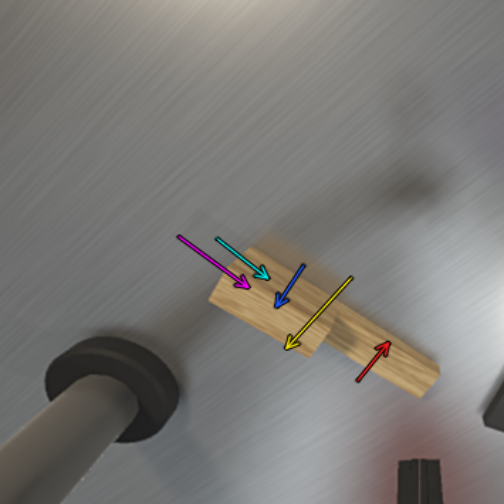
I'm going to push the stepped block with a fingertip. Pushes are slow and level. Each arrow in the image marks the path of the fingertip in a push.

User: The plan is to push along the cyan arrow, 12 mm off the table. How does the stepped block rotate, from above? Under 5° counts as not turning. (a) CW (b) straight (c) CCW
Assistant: b

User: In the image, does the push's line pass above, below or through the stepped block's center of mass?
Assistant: Through it

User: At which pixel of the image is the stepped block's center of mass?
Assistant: [312, 318]

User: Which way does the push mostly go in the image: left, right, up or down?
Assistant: right

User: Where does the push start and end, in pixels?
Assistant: From [217, 238] to [267, 278]
